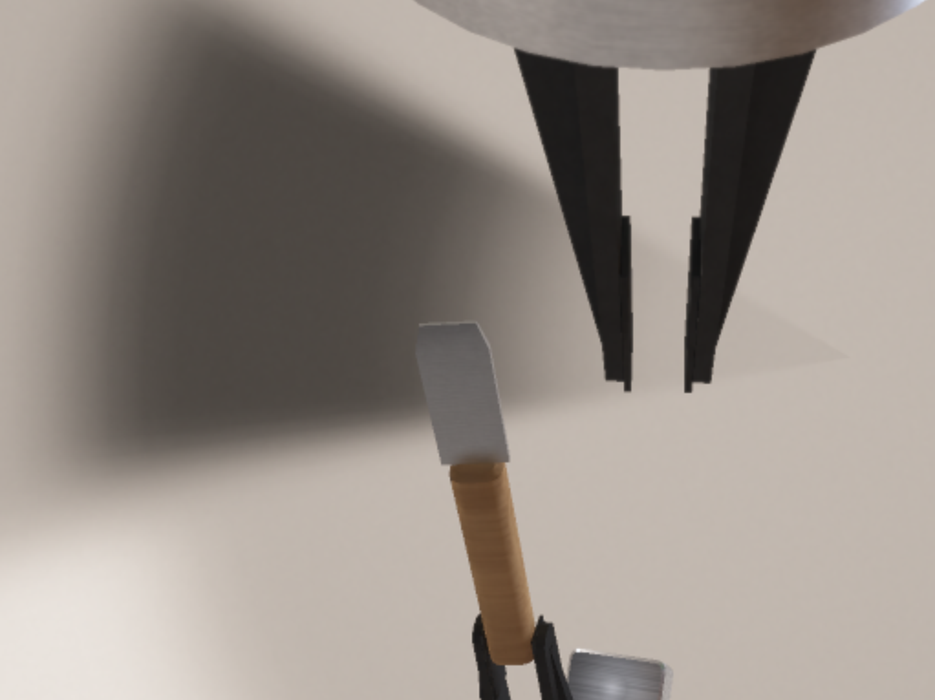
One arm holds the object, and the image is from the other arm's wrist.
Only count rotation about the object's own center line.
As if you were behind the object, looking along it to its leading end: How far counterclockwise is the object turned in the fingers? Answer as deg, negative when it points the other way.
-11
